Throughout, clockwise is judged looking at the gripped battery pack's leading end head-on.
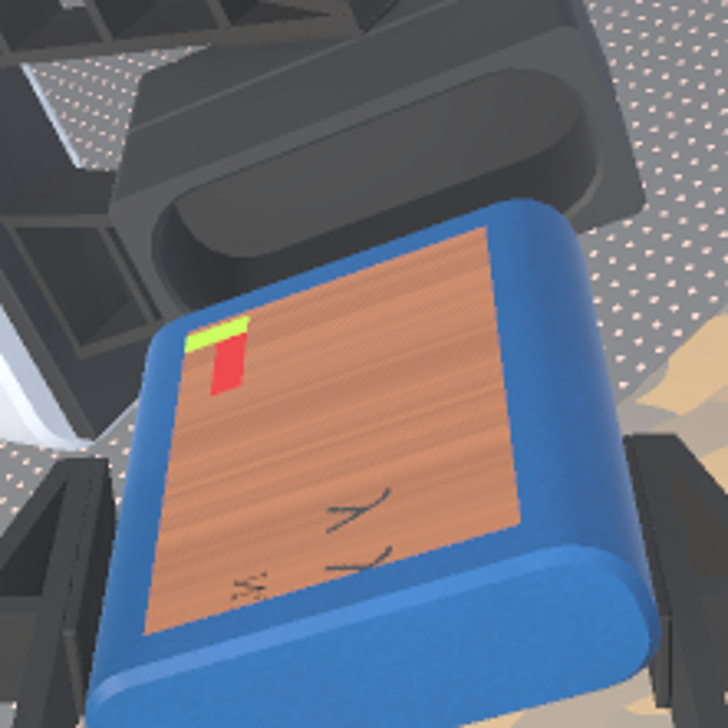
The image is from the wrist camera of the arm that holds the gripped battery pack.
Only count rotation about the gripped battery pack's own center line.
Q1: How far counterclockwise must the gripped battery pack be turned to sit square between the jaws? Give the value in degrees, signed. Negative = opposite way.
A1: 19

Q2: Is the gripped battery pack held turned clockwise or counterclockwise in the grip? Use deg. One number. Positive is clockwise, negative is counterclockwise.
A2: 19
